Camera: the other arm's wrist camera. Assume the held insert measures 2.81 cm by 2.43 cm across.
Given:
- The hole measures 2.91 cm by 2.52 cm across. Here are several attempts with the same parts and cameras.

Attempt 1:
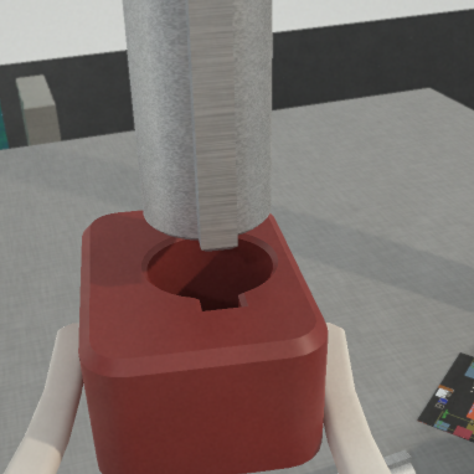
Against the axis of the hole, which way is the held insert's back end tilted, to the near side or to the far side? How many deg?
0.0 degrees
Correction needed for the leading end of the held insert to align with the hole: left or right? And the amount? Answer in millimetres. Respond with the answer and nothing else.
0.0 mm
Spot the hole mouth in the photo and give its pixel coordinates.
(209, 261)
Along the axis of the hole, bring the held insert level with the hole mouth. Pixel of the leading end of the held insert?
(209, 261)

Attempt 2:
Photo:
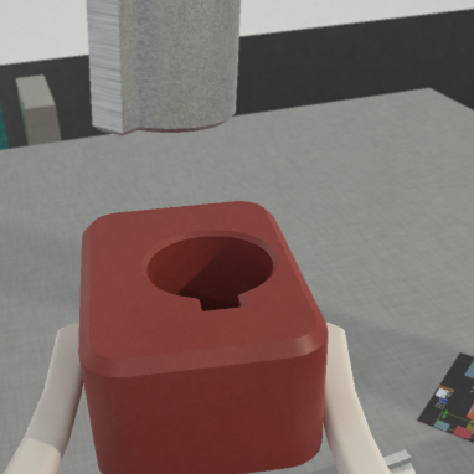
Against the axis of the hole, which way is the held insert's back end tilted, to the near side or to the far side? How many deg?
1.7 degrees to the far side
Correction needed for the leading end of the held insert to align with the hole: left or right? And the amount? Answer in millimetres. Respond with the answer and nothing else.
6.3 mm right
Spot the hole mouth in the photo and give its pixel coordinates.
(209, 261)
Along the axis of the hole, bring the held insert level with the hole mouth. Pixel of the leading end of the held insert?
(178, 259)

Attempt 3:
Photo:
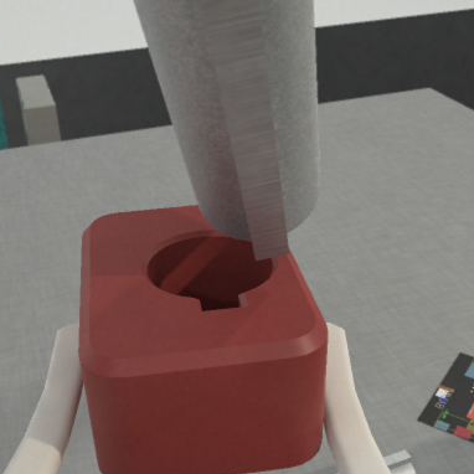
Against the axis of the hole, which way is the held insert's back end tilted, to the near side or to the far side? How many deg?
31.6 degrees to the near side
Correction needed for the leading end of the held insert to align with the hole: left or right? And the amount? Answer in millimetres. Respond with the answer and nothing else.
9.9 mm left
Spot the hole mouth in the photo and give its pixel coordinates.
(209, 261)
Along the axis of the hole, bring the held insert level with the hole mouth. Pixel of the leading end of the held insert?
(258, 244)

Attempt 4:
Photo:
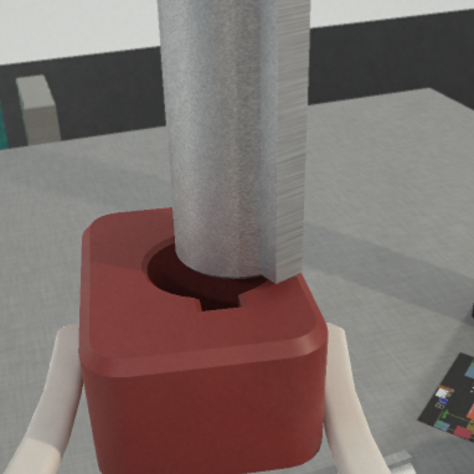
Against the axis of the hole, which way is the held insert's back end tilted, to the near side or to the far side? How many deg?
0.0 degrees
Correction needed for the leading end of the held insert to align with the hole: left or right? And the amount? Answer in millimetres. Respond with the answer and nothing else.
5.4 mm left
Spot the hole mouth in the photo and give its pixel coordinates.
(209, 261)
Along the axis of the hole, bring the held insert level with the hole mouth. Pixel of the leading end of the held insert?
(236, 254)

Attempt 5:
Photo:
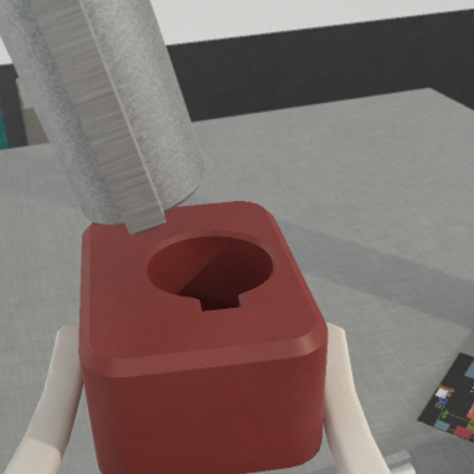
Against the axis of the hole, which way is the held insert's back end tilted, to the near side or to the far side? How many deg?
2.8 degrees to the near side
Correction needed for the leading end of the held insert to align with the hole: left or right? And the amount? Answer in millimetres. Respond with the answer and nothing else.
11.4 mm right
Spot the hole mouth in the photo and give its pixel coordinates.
(209, 261)
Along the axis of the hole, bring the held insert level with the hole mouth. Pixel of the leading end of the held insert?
(152, 267)

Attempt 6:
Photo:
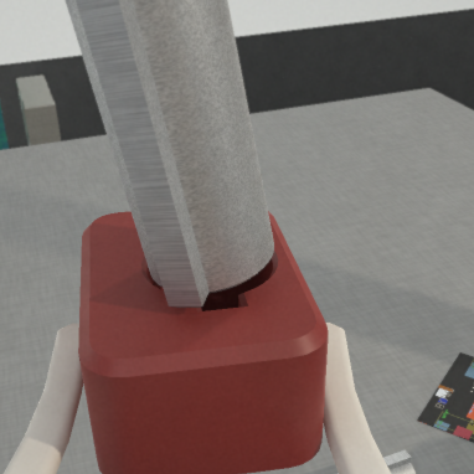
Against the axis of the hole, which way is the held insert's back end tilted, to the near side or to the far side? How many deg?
1.8 degrees to the near side
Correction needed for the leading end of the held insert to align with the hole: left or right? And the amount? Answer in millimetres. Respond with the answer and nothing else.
0.6 mm left
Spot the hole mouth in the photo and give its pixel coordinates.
(209, 261)
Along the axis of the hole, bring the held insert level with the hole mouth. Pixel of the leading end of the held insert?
(213, 272)

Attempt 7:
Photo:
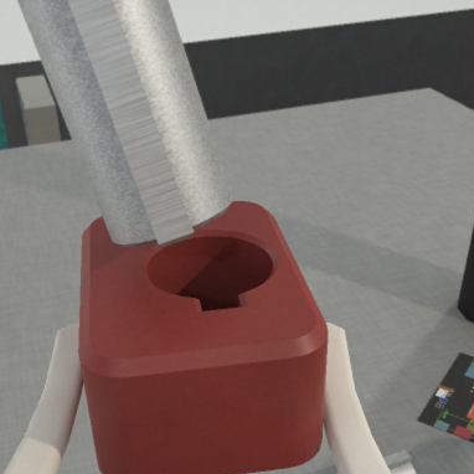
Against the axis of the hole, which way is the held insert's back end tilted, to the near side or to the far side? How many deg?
12.4 degrees to the far side
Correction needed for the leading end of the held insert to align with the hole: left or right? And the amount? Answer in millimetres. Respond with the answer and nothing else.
6.5 mm right
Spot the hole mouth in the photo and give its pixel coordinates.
(209, 261)
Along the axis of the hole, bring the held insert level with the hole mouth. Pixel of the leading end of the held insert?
(177, 266)

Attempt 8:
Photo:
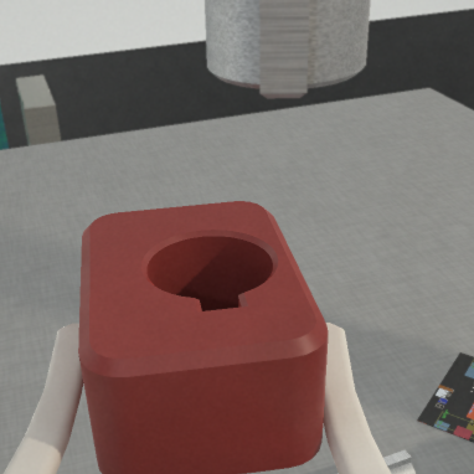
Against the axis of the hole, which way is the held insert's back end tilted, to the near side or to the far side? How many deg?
0.0 degrees
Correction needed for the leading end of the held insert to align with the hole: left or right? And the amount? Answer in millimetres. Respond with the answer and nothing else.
13.8 mm left
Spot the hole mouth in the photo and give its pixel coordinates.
(209, 261)
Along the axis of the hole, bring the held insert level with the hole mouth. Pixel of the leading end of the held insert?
(282, 289)
